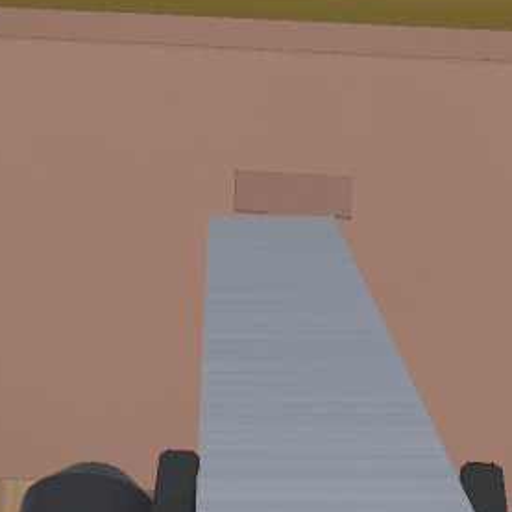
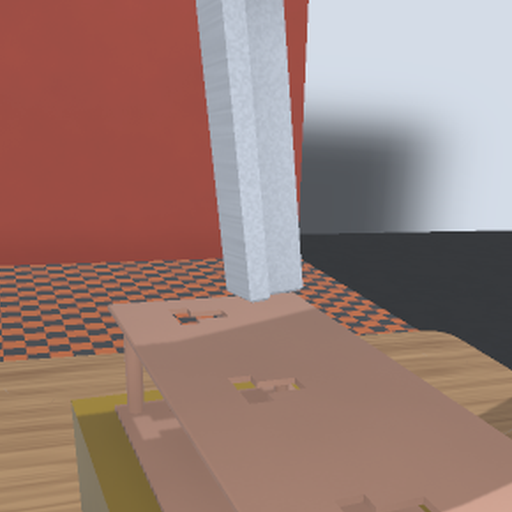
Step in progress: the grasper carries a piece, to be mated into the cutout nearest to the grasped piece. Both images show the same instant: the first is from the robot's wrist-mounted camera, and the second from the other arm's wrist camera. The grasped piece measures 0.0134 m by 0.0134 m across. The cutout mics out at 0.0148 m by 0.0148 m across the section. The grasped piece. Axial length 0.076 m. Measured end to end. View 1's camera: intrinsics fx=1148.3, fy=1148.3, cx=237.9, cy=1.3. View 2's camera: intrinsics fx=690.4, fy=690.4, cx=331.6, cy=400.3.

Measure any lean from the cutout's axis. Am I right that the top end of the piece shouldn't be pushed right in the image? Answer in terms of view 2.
No
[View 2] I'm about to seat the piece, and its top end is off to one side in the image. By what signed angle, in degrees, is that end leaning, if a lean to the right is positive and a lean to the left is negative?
-6°
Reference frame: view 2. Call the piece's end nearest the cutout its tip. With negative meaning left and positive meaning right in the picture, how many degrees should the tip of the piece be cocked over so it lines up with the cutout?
-6°
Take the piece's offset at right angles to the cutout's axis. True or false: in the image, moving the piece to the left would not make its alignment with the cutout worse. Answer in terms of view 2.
False
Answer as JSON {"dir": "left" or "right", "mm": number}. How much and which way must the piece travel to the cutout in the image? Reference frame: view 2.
{"dir": "right", "mm": 1}
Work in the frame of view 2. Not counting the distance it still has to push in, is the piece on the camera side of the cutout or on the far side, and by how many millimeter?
On the camera side, 2 mm.
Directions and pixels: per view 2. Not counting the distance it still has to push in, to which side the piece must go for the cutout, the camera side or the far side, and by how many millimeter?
To the far side, 2 mm.
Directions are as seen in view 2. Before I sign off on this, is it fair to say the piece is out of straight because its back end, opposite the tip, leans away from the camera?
Yes
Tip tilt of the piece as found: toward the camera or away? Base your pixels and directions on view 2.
As found, the tip is tilted 4° toward the camera.
